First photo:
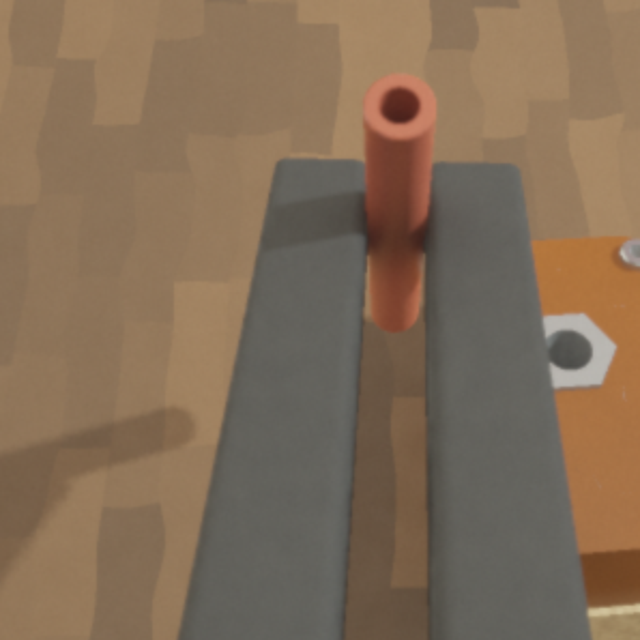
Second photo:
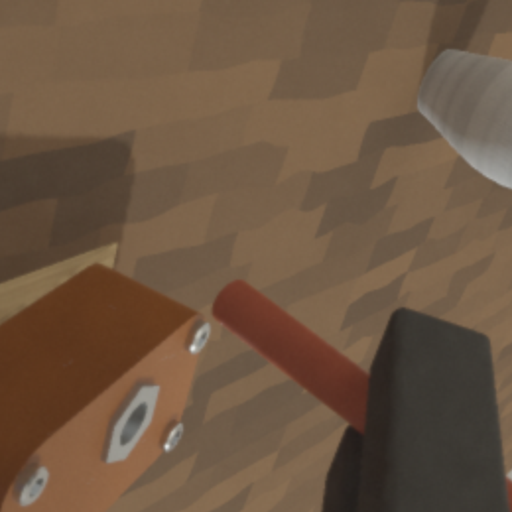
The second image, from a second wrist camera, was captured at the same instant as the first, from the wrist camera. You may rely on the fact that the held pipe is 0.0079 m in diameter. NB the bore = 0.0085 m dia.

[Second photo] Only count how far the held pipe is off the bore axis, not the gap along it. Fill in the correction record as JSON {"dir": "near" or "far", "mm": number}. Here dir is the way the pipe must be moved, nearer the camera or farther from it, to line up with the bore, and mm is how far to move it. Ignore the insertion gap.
{"dir": "far", "mm": 15.6}
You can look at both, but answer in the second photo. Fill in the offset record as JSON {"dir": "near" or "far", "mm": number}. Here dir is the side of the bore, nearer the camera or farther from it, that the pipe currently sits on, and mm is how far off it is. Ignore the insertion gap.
{"dir": "near", "mm": 15.6}
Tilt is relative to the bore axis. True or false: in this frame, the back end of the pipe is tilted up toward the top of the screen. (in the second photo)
False
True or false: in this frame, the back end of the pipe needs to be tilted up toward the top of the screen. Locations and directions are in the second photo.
True
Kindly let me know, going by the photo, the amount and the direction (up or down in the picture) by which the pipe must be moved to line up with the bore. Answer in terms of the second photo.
Down, 25.7 mm
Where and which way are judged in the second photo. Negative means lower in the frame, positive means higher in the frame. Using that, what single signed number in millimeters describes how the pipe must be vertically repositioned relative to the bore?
-25.7 mm
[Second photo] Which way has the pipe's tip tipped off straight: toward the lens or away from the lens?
Away from the lens, by 17°.
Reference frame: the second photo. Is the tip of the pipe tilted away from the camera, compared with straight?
Yes
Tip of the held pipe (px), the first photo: x=394, y=309
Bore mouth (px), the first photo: x=568, y=349
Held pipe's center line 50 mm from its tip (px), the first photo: x=397, y=198
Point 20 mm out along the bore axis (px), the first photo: x=583, y=278
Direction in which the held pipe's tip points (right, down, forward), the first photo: [-0.04, 0.39, 0.92]
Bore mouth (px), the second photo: x=133, y=423
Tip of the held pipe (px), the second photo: x=230, y=300
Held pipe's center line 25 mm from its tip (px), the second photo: x=340, y=384
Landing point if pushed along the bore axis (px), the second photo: x=179, y=275
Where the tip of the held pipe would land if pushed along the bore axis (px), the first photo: x=393, y=342
